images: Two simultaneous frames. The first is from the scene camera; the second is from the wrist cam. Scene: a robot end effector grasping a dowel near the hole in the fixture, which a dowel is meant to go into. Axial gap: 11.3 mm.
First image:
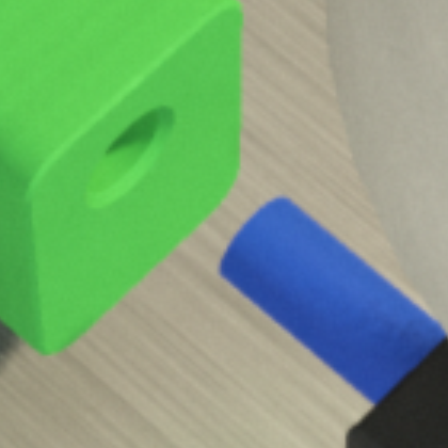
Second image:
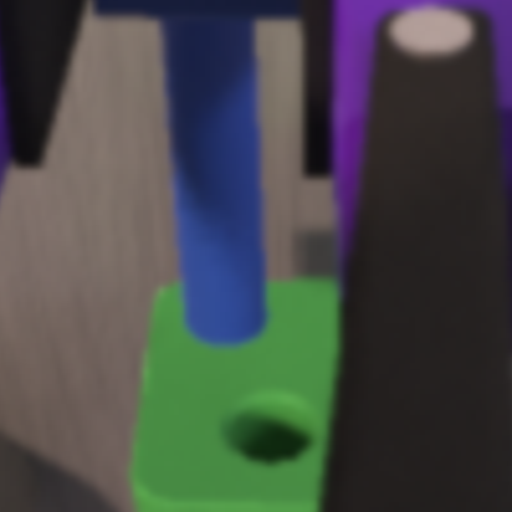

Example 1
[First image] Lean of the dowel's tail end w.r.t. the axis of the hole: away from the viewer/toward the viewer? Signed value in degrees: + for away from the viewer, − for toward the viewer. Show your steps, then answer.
If it were straight, the dowel would be seen about 72° from end-on
It's seen about 72° from end-on
Its tail end leans 72 - 72 = 0°
Answer: 0
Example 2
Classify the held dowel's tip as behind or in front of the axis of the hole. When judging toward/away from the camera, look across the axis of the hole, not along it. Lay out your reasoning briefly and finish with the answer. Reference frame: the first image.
The first image: tip at [254, 236], hole at [130, 157]
The second image: tip at [226, 317], hole at [270, 427]
Let g be the gap along the axis, d the offset away from the first image's camera, and s the offset downward in the first image
s ≈ -1.7 mm
In the first image it looks 13.9 mm out along the axis: 0.94 g + 0.35 d = 13.9
In the second image it looks 13.7 mm out along the axis: 0.63 g + 0.74 d + 0.24 s = 13.7
Solving: g = 11.3 mm, d = 9.5 mm
Answer: behind
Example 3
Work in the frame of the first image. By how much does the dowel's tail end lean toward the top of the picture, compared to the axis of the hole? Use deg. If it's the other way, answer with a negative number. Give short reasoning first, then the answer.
Tip at [254, 236]
10 mm back along its center line: [332, 301]
If it were straight, that would be at [332, 301]
The difference has a component of 0.0 px toward the bottom of the picture
At about 10.68 px/mm, that's 0.0 / 10.68 = 0.0 mm
Its tail end leans asin(0.0 / 10) = 0° that way
Answer: 0
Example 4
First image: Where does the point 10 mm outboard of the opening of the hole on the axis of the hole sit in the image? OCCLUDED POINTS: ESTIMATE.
[207, 222]
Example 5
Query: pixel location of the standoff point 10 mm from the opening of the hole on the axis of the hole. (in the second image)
[268, 374]
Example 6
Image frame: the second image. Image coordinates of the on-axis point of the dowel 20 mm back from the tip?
[218, 195]
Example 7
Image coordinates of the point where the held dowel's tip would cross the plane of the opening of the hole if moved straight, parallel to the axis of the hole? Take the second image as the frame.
[230, 377]
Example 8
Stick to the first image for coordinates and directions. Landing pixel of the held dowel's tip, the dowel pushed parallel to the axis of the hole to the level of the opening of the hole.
[168, 165]
